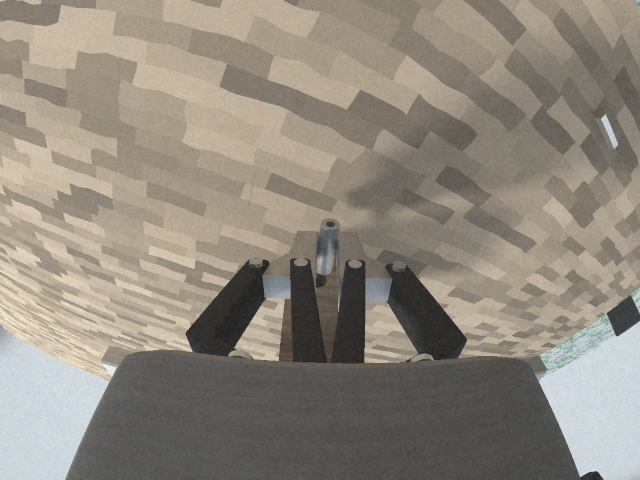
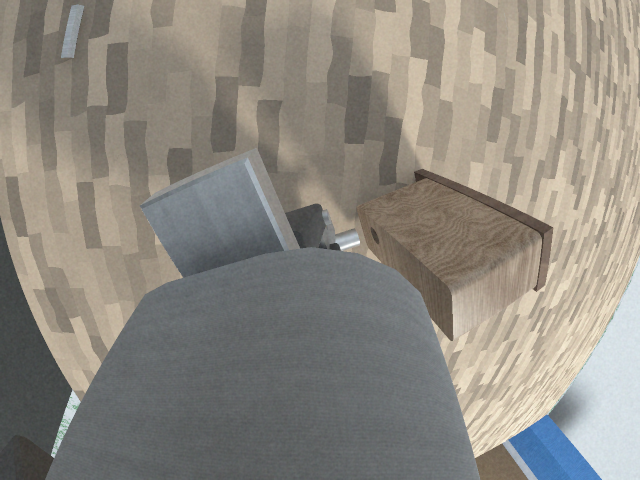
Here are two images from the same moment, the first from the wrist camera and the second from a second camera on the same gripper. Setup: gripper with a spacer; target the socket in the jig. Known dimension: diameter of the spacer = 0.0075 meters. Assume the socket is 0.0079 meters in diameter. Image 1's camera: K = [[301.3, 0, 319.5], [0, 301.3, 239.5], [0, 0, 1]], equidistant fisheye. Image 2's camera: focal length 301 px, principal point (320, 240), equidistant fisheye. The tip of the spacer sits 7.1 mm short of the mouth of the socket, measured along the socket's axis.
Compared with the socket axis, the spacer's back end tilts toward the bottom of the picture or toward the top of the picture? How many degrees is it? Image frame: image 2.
5° up
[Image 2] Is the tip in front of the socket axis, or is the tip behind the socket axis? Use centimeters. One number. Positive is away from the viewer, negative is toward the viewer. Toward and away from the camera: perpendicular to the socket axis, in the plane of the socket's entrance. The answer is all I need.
0.01
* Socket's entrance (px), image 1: (317, 280)
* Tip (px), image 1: (323, 268)
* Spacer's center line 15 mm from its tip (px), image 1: (327, 243)
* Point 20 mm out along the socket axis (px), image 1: (319, 251)
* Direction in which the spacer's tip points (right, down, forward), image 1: [-0.10, 0.74, 0.67]
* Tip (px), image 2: (356, 236)
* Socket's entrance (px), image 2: (374, 235)
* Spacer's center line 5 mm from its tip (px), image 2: (345, 240)
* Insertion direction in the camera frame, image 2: [0.92, -0.39, 0.09]
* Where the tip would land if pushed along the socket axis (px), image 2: (372, 230)
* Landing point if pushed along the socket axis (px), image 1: (322, 278)
